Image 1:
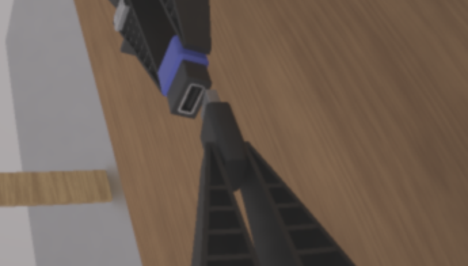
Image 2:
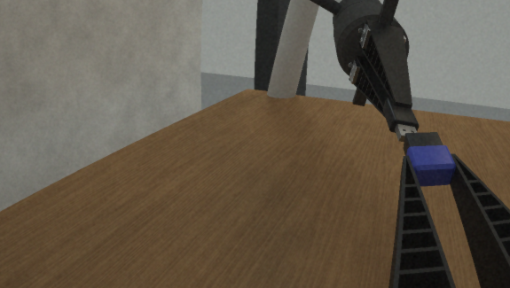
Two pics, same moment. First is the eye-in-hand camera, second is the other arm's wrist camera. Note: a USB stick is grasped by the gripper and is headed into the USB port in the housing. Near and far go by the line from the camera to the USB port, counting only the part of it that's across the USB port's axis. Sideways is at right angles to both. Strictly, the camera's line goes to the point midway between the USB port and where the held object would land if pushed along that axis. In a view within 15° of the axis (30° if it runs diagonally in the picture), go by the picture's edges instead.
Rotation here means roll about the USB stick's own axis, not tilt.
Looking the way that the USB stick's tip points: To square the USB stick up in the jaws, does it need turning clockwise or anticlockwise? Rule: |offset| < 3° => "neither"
neither
